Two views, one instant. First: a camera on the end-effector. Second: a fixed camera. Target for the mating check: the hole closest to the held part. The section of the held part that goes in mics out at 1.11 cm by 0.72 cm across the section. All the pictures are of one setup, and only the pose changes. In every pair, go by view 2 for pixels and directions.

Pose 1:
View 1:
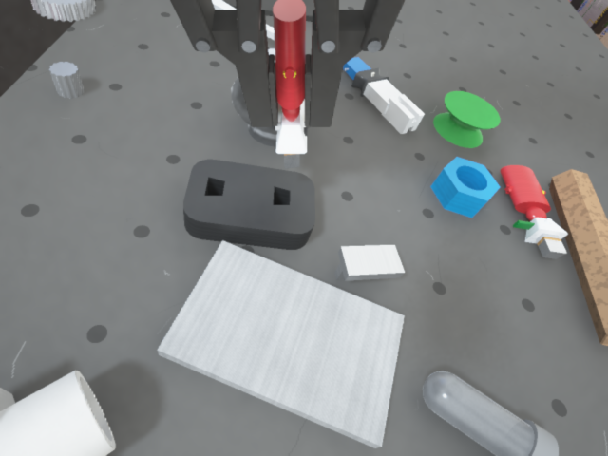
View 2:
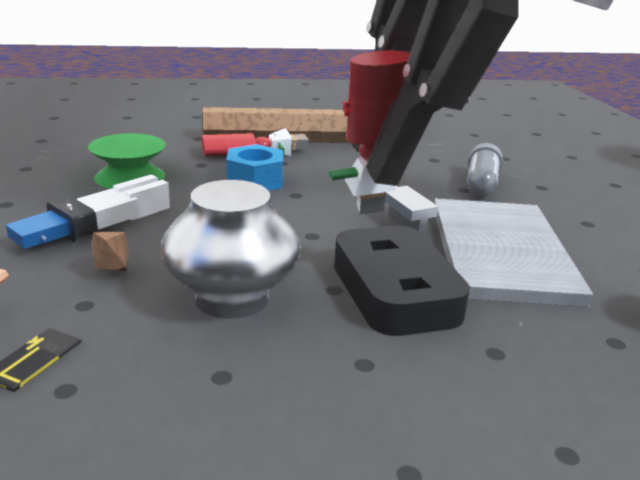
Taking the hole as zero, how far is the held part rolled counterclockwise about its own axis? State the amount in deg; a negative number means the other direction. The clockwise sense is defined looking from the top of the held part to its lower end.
0
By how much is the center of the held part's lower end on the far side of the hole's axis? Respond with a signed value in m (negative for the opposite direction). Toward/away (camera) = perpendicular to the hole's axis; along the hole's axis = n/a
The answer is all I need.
-0.001
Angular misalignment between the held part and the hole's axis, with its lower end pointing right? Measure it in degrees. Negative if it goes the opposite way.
0
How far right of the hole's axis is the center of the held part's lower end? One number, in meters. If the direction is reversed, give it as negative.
-0.008

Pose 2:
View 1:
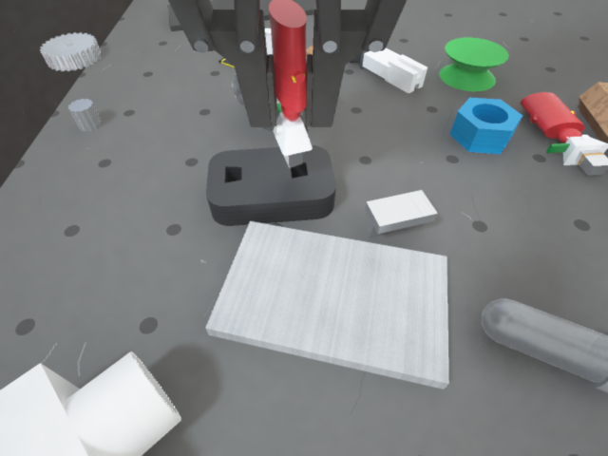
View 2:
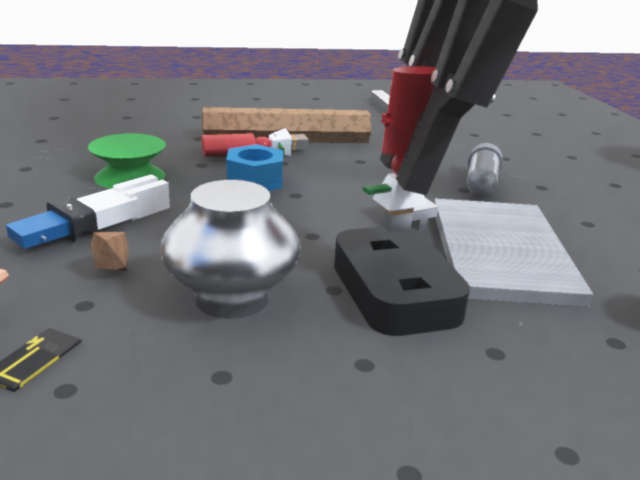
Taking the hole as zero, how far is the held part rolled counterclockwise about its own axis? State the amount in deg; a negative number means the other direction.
12
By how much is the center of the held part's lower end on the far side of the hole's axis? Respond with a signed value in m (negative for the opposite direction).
-0.001
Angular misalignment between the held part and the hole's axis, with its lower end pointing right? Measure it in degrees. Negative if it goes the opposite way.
-2
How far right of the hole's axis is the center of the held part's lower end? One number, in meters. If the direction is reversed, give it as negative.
0.004

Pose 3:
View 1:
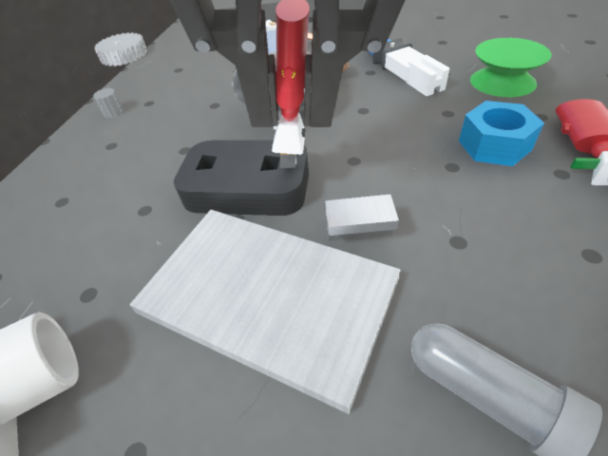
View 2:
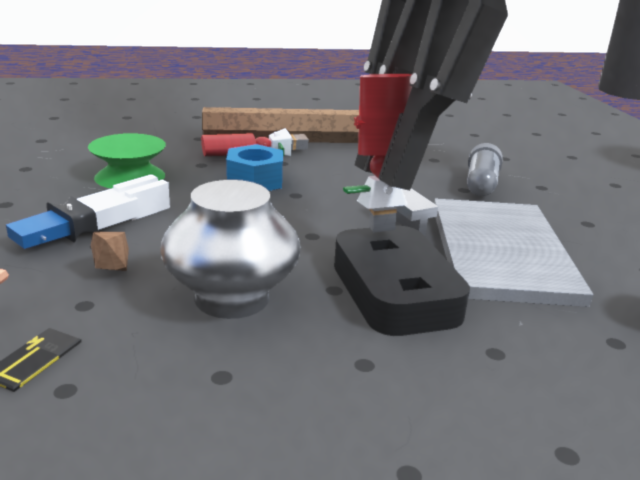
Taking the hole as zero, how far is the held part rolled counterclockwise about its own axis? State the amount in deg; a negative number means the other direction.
3
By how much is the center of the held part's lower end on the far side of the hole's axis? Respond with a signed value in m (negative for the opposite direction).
0.010
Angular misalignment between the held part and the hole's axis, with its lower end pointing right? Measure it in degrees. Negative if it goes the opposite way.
4
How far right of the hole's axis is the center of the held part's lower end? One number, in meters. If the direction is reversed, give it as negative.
-0.002
